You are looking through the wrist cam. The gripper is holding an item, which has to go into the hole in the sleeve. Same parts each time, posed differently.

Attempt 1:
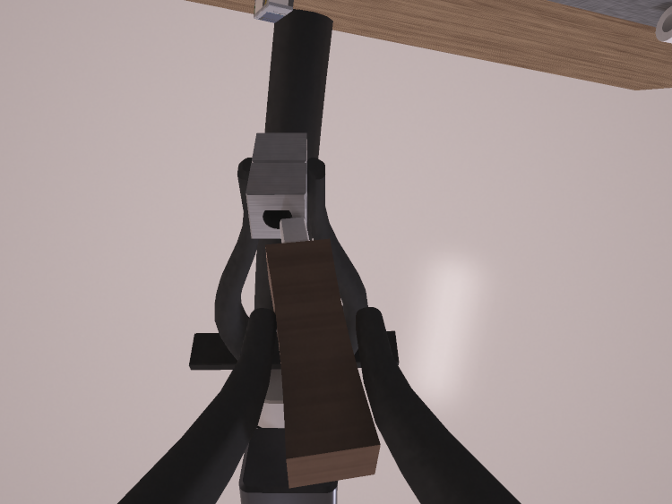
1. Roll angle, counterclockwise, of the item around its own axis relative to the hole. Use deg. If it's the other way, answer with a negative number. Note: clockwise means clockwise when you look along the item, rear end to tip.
0
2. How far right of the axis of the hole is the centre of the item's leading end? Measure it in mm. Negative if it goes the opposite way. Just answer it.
4.1
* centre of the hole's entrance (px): (277, 217)

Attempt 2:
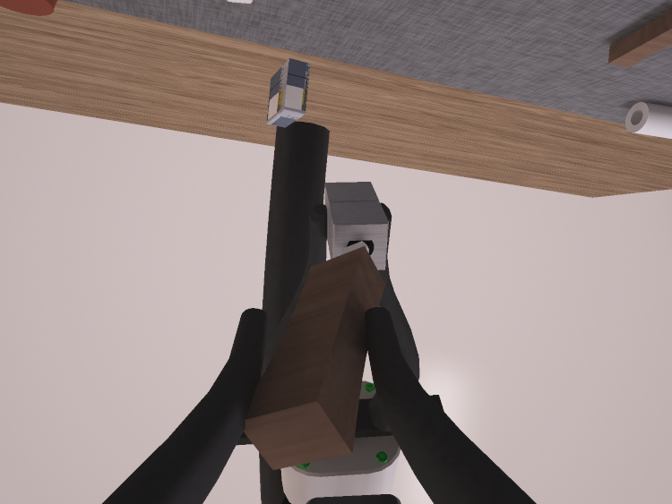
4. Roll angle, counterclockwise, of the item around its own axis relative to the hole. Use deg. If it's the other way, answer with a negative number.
29
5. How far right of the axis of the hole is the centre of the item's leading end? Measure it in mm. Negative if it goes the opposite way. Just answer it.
-1.2
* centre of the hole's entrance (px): (360, 248)

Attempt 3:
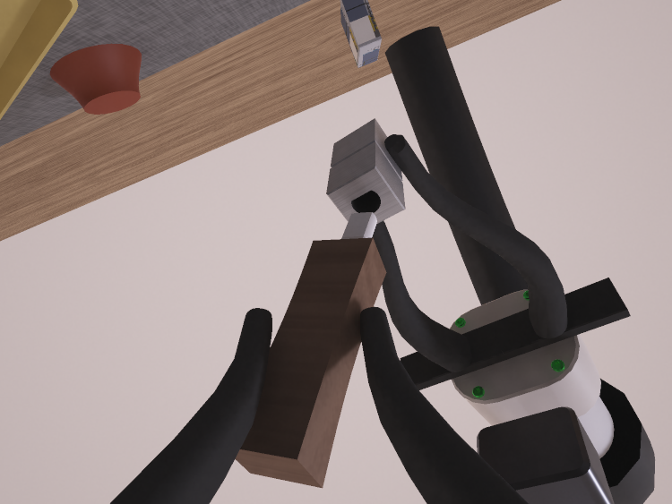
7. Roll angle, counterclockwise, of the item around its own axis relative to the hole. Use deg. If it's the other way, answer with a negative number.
-16
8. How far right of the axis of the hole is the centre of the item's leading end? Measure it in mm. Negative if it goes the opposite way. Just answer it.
-0.4
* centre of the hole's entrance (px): (366, 202)

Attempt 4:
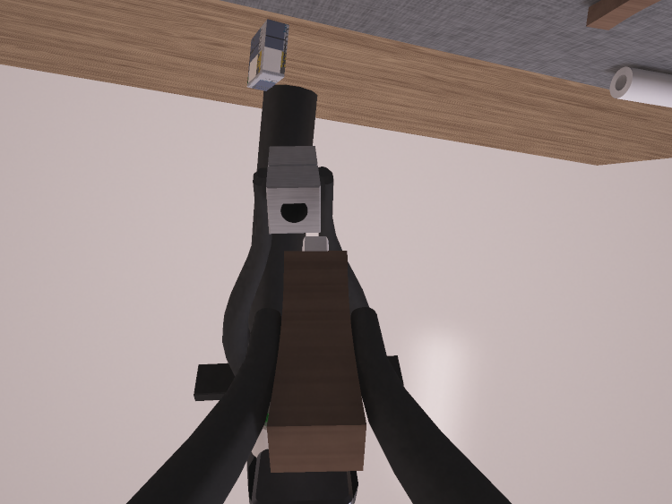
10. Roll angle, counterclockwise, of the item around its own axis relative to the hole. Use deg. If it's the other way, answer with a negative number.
0
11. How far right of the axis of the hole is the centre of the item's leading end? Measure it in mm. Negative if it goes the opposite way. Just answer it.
5.5
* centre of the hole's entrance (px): (294, 210)

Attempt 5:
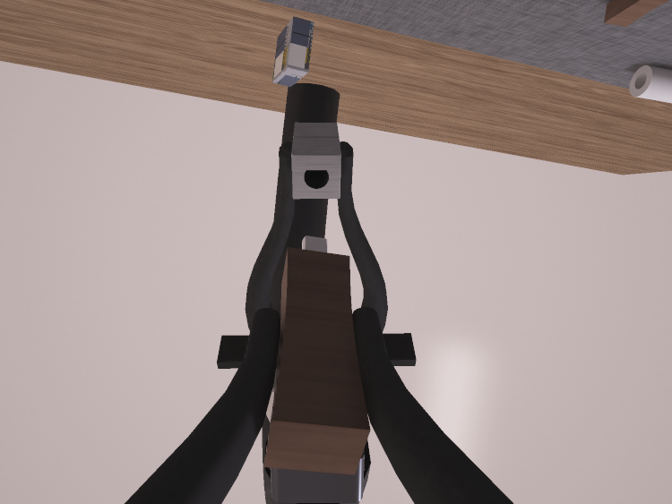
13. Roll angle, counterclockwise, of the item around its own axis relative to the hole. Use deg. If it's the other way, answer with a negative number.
-10
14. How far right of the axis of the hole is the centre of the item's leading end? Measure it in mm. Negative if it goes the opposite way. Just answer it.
-0.6
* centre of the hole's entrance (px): (316, 177)

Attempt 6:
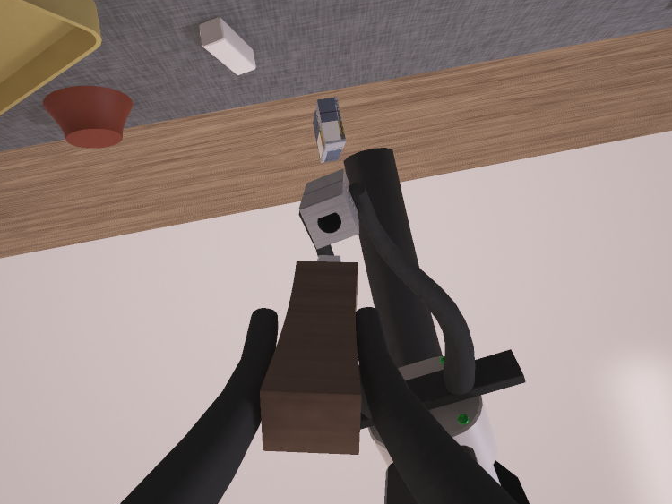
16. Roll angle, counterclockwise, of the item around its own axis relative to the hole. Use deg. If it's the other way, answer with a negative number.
-23
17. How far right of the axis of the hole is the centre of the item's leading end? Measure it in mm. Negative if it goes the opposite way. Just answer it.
1.3
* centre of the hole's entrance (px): (329, 221)

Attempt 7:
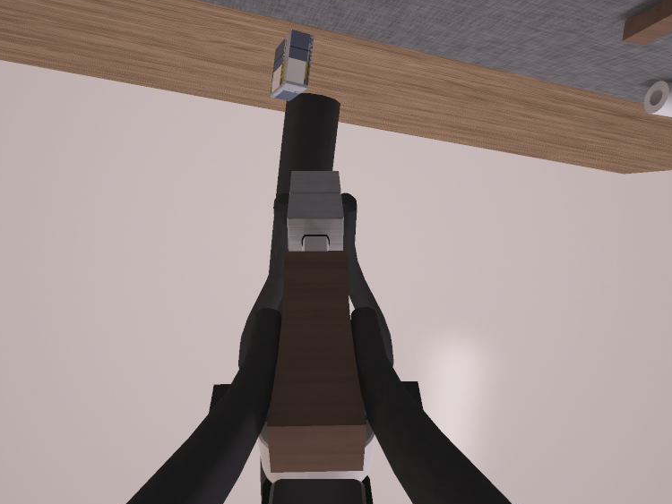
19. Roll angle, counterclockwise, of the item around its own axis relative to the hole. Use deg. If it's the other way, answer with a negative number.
0
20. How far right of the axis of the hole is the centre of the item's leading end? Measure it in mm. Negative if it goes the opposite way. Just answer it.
0.0
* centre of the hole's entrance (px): (315, 242)

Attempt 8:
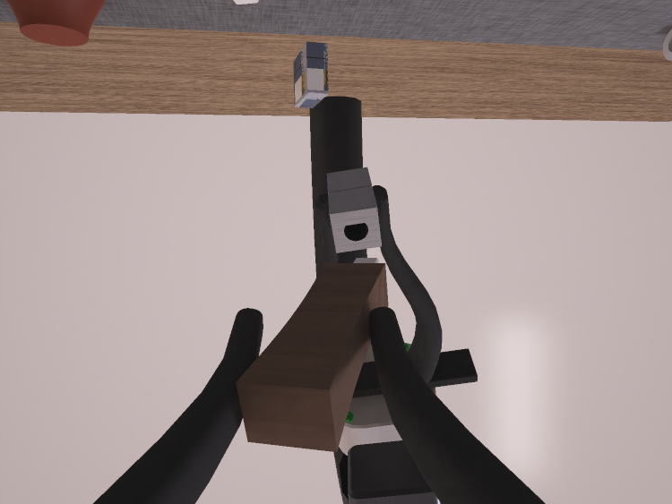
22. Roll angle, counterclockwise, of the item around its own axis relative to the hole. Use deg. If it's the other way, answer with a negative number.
-1
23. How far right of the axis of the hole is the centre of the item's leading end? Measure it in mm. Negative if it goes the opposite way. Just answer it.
1.7
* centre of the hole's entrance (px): (356, 230)
